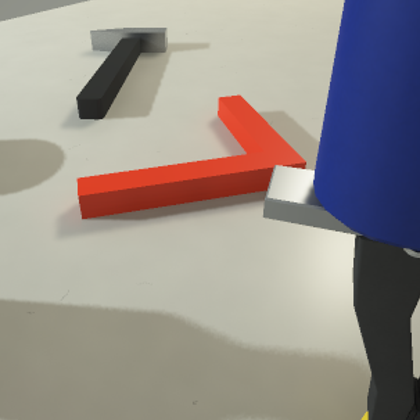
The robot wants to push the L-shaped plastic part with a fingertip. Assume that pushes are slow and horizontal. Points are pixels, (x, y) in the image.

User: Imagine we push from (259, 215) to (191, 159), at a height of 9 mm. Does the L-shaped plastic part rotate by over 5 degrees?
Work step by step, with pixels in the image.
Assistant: In the image, it goes mostly left.
The center of mass is at (218, 157).
The push's line passes below the center of mass.
Pushing left, below the center of mass, turns it clockwise.
Answer: Yes
